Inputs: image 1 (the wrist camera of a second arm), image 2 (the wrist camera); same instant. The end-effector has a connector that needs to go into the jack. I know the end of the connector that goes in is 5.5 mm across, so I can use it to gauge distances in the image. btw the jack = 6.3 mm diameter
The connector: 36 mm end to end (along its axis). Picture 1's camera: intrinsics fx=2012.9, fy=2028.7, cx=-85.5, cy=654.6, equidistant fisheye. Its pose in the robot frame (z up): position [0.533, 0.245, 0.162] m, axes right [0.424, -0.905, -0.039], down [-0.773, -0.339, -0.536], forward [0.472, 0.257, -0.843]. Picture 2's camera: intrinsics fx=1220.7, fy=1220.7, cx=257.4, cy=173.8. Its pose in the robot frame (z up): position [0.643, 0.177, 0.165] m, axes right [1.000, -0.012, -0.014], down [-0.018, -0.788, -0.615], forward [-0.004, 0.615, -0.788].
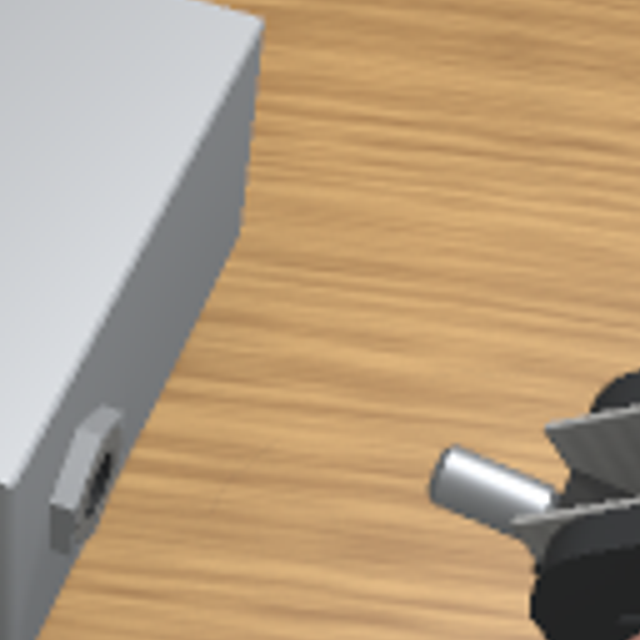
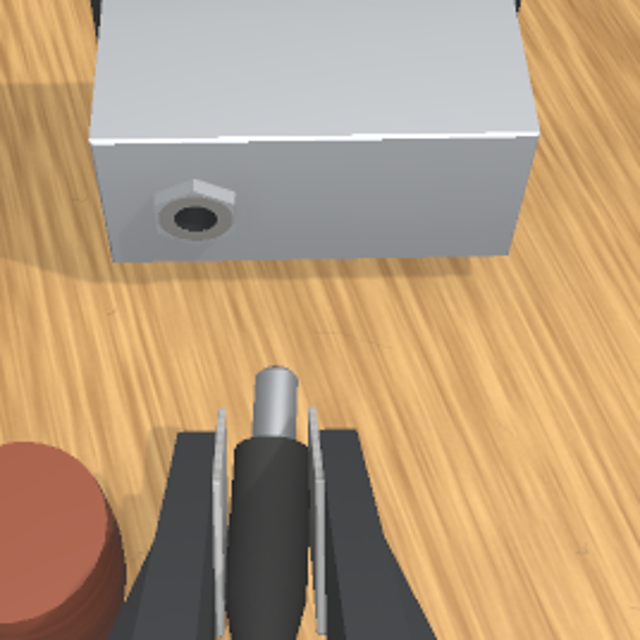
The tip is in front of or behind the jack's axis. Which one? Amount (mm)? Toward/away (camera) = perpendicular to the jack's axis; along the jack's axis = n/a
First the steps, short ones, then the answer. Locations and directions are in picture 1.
Picture 1: tip at [435, 470], jack at [99, 484]
Picture 2: tip at [277, 373], jack at [195, 219]
Let g be the gap along the axis, d the offset away from picture 1's camera, and s the offset downward in picture 1
s ≈ -10.7 mm
In picture 1 it looks 27.2 mm out along the axis: 0.98 g + 0.2 d + 0.01 s = 27.2
In picture 2 it looks 10.9 mm across the axis (right is positive): 0.66 d - 0.75 s = 10.9
Solving: g = 27.0 mm, d = 4.4 mm
Final answer: behind, 4.4 mm
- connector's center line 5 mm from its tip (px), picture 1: [488, 492]
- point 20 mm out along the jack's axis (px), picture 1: [316, 561]
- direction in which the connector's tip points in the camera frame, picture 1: [-0.87, -0.39, 0.28]
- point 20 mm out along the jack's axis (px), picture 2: [192, 340]
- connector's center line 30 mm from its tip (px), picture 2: [264, 607]
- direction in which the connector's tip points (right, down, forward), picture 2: [0.06, -0.79, 0.61]
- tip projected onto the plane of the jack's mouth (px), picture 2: [273, 205]
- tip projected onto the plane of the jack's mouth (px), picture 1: [147, 371]
